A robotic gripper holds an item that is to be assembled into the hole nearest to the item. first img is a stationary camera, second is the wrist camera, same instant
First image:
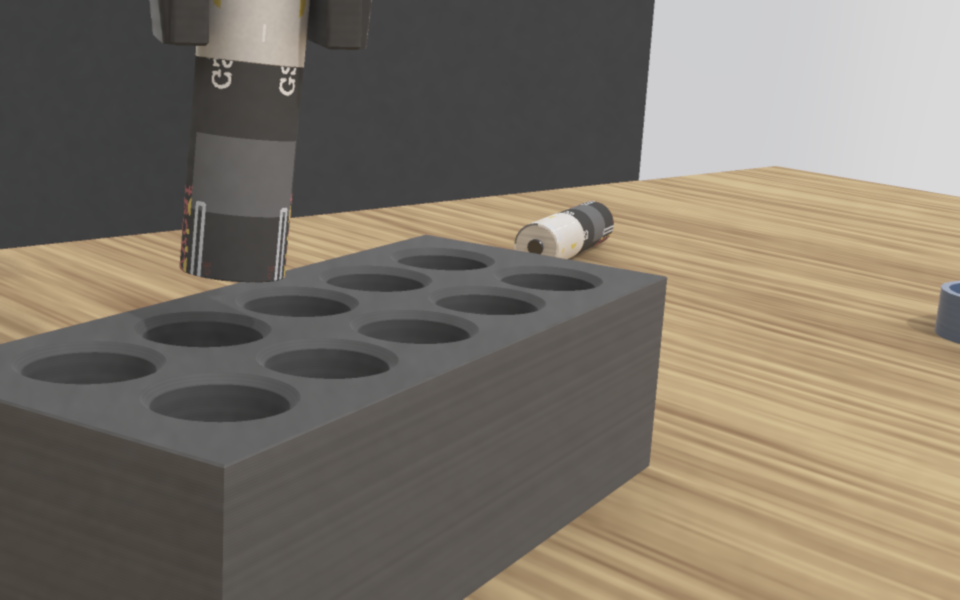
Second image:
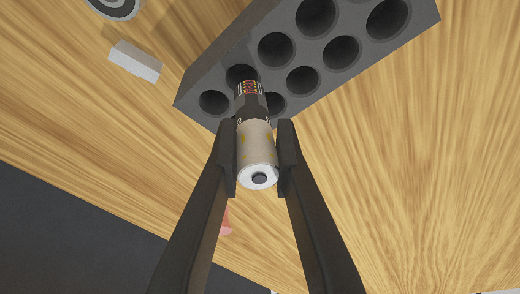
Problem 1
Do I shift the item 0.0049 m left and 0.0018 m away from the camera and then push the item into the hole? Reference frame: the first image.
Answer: No. Swing the item's rear end 4° left and 3° towards the camera, pivoting on its tip. Then make that move, and push it straight in.
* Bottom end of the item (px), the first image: (232, 273)
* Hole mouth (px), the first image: (203, 328)
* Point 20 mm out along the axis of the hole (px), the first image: (204, 217)
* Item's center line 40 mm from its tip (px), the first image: (251, 43)
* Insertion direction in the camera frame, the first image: [-0.06, 0.97, 0.24]
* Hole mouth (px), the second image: (241, 80)
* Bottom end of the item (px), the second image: (249, 93)
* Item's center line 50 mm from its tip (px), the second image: (256, 151)
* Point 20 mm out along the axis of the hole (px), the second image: (240, 99)
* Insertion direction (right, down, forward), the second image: [-0.02, -0.73, 0.68]
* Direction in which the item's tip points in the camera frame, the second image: [-0.10, -0.70, 0.71]
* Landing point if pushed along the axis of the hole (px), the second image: (249, 83)
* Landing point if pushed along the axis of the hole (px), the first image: (231, 331)
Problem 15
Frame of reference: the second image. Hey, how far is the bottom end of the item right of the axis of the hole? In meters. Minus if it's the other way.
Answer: +0.0048
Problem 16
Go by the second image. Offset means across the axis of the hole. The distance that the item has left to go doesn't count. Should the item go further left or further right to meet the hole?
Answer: left
